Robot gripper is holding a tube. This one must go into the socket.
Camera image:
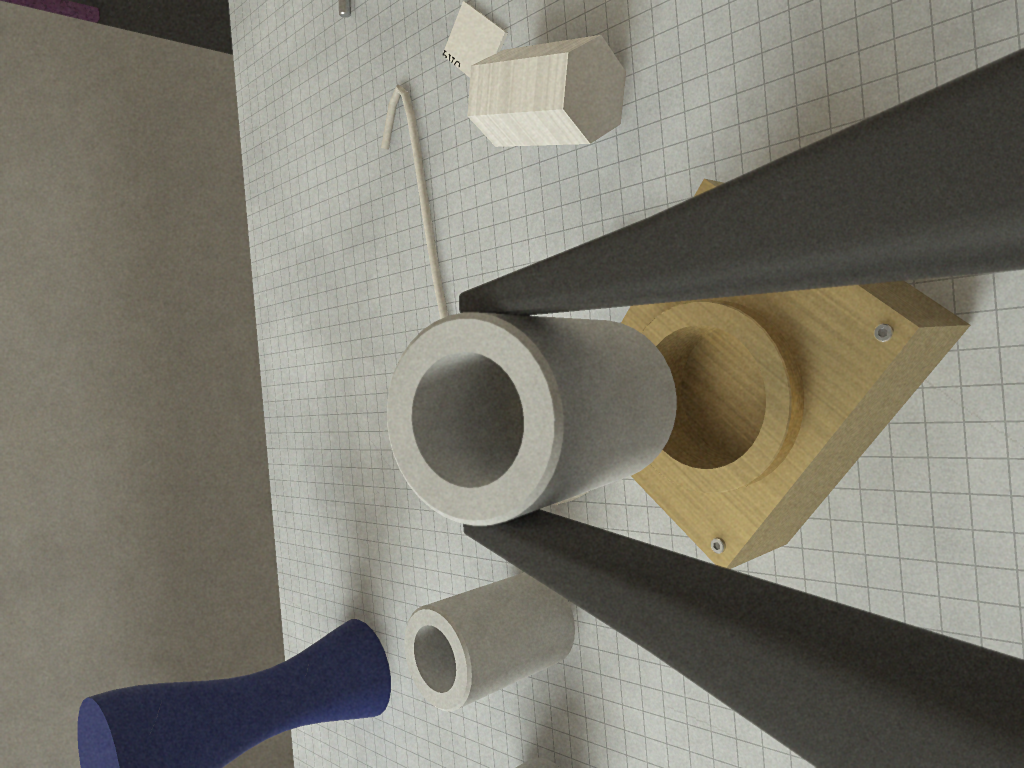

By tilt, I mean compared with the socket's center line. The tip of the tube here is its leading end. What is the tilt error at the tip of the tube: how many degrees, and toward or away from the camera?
14° away from the camera
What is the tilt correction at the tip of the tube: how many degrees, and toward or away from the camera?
14° toward the camera
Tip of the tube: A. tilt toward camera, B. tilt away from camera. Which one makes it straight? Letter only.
A
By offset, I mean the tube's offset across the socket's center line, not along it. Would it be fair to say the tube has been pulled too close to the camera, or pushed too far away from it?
pushed
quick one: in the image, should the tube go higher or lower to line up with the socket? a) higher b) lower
b
